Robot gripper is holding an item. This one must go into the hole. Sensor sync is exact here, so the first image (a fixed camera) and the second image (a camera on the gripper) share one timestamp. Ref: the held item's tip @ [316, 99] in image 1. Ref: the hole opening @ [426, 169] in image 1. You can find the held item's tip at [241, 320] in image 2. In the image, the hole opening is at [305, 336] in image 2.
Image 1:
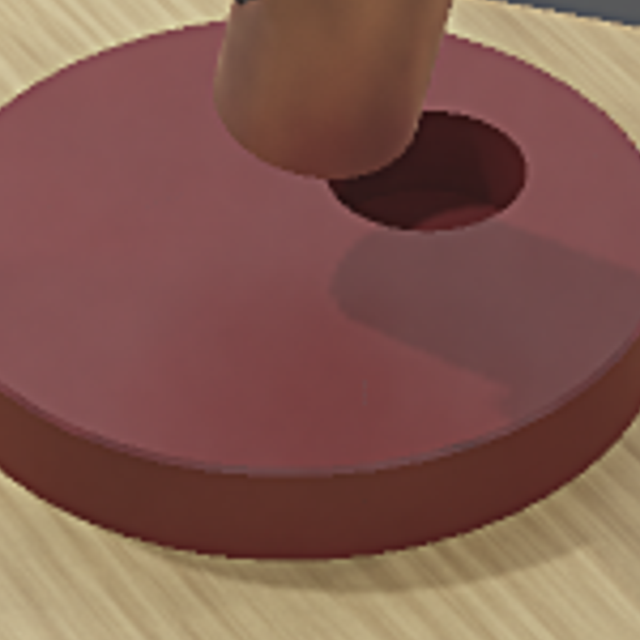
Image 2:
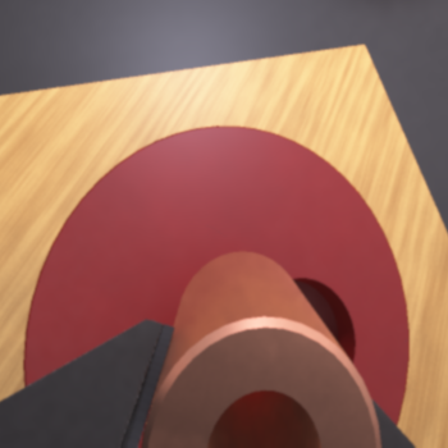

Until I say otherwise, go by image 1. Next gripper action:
Tilt the item's tail end 10° left and 12° farther from the camera, pivoting on its tip. Shift the item 17.0 mm right and 16.7 mm farther from the camera. Then guide it straight in.
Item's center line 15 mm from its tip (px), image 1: [333, 33]
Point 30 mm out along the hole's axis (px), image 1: [427, 14]
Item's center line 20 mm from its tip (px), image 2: [246, 354]
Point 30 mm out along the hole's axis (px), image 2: [338, 345]
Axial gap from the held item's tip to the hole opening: 25.9 mm
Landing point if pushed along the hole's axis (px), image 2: [229, 317]
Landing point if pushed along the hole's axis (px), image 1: [317, 234]
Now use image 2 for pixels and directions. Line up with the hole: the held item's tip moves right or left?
Right
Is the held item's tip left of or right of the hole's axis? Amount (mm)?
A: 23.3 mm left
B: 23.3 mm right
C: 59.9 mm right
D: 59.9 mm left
A
